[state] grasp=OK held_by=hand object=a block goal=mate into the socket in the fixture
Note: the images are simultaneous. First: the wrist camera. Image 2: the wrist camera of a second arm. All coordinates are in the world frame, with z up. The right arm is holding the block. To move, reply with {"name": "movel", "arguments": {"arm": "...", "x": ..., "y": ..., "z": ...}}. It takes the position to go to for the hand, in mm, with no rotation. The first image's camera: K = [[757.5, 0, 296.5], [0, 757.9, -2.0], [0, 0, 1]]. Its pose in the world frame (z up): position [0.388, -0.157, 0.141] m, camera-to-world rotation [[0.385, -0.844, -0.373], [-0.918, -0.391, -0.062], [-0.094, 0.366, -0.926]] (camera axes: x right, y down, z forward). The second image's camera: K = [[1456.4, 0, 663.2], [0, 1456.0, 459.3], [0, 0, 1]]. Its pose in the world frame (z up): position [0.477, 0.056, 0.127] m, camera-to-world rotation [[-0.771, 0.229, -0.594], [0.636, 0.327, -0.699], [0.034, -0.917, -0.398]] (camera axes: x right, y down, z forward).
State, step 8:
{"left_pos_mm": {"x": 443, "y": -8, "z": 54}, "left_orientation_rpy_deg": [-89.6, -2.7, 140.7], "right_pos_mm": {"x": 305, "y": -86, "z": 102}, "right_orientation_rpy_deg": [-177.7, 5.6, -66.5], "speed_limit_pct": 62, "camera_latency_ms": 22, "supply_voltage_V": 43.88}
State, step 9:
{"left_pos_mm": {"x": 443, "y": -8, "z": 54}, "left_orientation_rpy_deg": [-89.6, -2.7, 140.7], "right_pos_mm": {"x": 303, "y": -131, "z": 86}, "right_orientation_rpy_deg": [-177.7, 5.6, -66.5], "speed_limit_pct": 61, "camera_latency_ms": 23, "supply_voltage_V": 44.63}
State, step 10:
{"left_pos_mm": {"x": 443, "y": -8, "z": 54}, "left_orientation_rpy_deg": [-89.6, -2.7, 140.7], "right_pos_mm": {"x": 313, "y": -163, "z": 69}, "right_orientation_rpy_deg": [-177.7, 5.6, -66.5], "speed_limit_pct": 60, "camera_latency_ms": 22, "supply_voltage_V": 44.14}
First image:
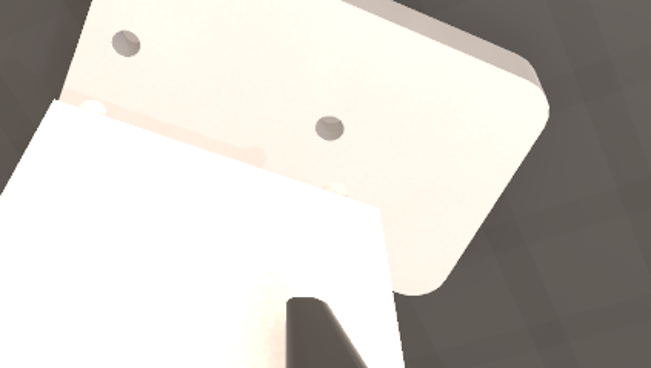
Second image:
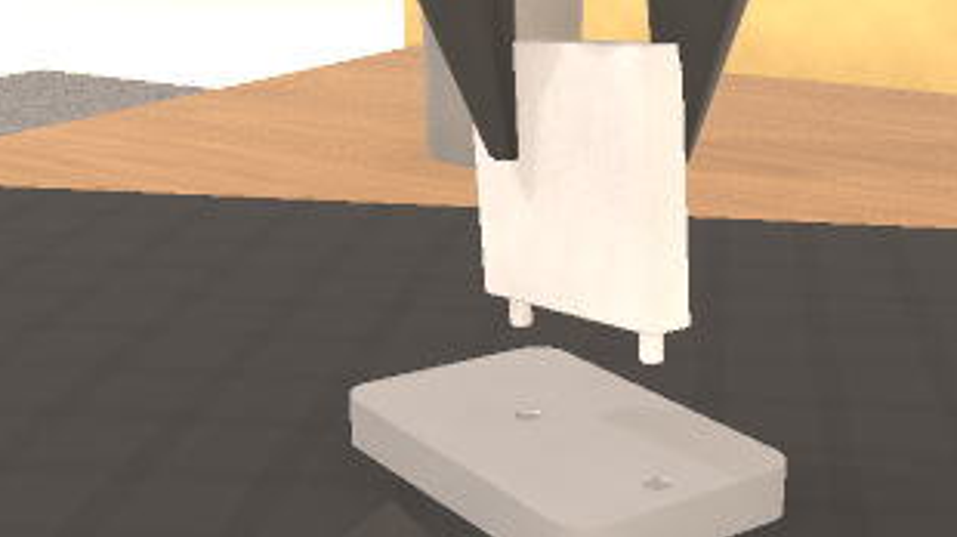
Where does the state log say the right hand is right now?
{"x": 313, "y": -163, "z": 69}
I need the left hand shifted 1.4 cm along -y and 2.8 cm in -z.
{"name": "movel", "arguments": {"arm": "left", "x": 443, "y": -22, "z": 26}}
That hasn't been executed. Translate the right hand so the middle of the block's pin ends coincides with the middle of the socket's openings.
{"name": "movel", "arguments": {"arm": "right", "x": 313, "y": -161, "z": 47}}
